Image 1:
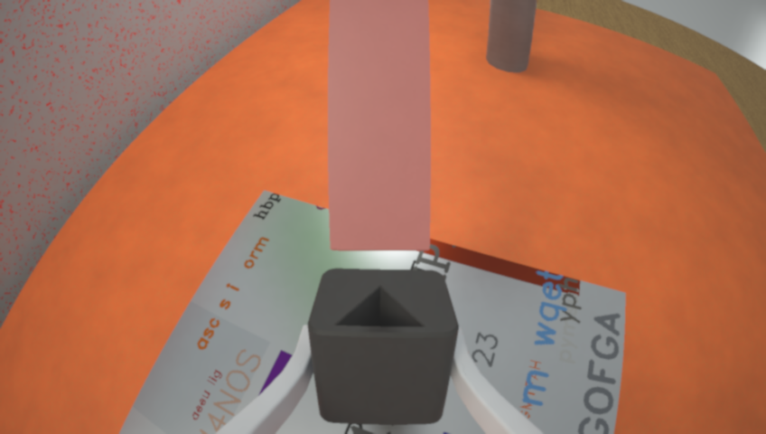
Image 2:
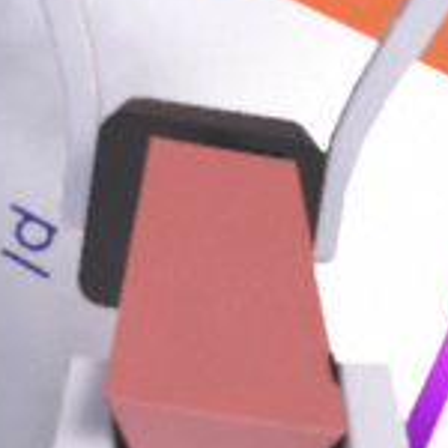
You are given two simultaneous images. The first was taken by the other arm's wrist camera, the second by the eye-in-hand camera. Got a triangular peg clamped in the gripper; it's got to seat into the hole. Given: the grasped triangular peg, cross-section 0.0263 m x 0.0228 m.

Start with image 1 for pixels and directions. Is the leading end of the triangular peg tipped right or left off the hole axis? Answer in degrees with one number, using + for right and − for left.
2
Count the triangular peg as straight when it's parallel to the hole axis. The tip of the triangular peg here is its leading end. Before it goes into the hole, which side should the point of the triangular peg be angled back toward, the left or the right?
It should be angled back toward the left.
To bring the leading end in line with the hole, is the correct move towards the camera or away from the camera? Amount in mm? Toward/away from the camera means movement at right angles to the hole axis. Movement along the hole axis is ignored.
Away, 2.8 mm
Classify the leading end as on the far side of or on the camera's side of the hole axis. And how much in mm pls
Camera's side, 2.8 mm
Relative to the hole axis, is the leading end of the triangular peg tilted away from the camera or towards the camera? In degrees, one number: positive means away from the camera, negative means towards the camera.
-11
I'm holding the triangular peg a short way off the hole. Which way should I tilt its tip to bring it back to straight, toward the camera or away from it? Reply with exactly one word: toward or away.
away
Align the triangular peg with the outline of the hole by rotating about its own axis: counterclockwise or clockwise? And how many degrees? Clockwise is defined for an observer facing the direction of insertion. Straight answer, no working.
Counterclockwise, 2°
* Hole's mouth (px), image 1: (380,311)
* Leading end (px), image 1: (380,244)
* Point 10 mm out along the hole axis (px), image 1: (380,284)
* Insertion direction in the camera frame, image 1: [-0.03, 0.94, 0.34]
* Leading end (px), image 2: (215,187)
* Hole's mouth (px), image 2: (213,183)
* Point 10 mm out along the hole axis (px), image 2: (213,190)
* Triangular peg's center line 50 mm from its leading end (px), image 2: (214,304)
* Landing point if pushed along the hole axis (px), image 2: (216,170)
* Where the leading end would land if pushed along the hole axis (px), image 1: (379,316)
